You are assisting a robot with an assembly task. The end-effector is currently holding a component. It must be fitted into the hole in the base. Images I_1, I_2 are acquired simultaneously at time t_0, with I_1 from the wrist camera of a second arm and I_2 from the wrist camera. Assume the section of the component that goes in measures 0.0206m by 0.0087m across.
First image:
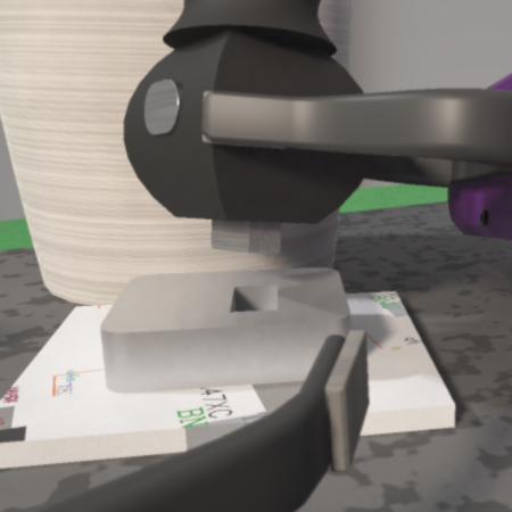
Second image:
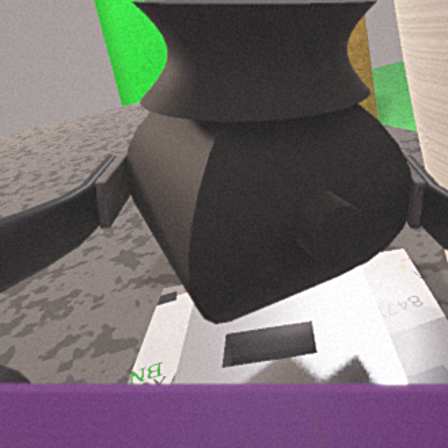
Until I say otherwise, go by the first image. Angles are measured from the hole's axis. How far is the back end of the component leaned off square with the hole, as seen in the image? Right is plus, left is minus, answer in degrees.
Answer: 4.5°
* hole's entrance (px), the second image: (269, 343)
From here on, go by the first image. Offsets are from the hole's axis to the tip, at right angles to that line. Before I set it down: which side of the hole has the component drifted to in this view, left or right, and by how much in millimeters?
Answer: Left, 2 millimeters
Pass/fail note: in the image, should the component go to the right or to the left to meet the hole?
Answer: To the right
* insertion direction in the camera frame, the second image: [0.18, 0.96, 0.22]
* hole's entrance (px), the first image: (255, 297)
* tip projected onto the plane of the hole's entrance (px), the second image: (269, 337)
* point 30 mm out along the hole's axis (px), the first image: (249, 184)
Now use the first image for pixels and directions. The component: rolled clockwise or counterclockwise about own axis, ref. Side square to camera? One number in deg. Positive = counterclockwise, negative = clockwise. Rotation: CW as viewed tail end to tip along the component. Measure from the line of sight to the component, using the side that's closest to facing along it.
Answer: 27.6
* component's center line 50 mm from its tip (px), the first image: (250, 55)
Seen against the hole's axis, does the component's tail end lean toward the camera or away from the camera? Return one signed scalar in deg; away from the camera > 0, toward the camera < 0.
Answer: 10.4
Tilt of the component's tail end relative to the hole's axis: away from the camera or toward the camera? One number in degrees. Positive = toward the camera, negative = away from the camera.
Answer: -10.4
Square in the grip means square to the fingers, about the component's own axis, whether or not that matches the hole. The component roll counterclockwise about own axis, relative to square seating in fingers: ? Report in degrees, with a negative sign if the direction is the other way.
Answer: 29.6
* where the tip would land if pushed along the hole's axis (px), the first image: (247, 297)
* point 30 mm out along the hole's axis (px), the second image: (246, 237)
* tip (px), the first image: (244, 250)
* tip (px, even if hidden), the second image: (260, 294)
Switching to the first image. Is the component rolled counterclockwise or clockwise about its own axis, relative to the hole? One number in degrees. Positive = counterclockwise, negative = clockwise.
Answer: 29.6
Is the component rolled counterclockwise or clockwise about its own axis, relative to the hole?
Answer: counterclockwise
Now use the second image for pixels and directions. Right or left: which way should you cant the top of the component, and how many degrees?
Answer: Left, 9.9 degrees
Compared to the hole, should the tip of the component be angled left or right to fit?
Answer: Right.
